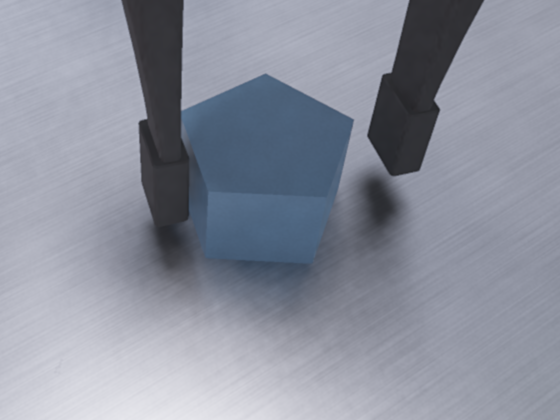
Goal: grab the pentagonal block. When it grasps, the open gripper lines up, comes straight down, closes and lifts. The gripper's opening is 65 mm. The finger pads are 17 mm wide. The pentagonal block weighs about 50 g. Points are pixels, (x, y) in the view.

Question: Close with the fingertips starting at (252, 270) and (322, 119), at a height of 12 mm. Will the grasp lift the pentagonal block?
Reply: Yes
